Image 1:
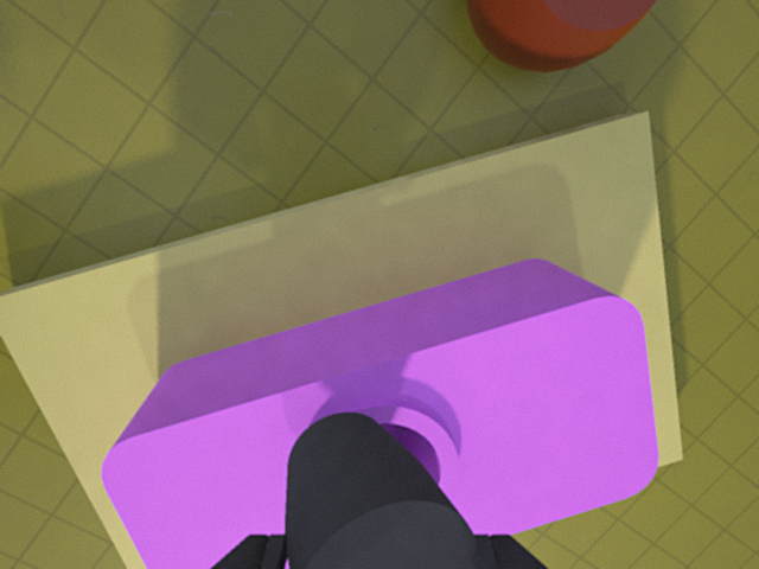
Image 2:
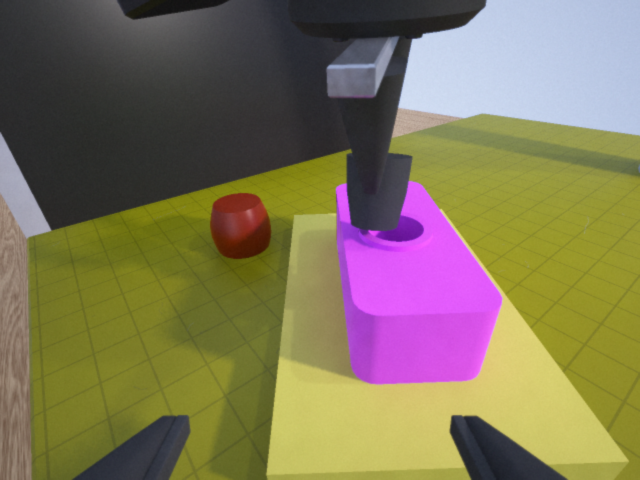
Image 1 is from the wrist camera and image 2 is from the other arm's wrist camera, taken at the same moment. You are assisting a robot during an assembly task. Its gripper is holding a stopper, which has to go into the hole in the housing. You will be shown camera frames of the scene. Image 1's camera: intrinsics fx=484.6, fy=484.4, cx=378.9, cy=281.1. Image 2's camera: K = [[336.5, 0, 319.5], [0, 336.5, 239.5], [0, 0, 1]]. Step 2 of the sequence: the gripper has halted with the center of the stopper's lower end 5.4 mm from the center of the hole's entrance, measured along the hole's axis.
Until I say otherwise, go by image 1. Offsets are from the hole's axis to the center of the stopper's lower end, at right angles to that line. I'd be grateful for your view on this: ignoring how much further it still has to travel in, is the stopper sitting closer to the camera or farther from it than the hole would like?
closer
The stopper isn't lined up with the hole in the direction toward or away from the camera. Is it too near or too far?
Too near
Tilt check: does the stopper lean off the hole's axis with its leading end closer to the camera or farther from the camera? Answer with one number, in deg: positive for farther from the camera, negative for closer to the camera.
-1.3
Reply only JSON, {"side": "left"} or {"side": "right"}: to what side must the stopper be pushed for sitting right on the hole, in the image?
{"side": "right"}
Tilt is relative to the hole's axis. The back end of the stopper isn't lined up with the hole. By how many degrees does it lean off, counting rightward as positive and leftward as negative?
+11.8°
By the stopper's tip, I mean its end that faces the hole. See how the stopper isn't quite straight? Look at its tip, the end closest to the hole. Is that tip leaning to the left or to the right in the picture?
Left
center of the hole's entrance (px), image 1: (380, 477)
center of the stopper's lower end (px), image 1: (340, 459)
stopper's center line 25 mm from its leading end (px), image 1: (381, 559)
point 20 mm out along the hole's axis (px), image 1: (394, 553)
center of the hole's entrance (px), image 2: (395, 227)
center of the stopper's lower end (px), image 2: (373, 223)
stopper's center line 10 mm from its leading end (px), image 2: (375, 201)
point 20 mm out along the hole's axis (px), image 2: (398, 186)
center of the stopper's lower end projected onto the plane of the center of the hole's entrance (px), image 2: (373, 234)
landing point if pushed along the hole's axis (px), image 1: (339, 442)
